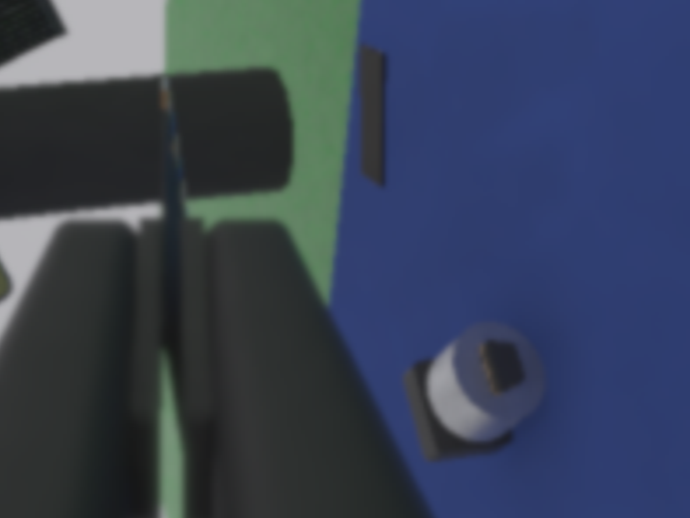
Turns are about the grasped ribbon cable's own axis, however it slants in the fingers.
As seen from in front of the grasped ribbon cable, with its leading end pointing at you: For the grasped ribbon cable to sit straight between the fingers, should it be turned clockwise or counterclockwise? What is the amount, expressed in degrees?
8° counterclockwise
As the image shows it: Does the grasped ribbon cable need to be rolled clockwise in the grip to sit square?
Yes
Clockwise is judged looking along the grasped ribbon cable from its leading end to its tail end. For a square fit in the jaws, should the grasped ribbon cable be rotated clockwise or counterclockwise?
Counterclockwise
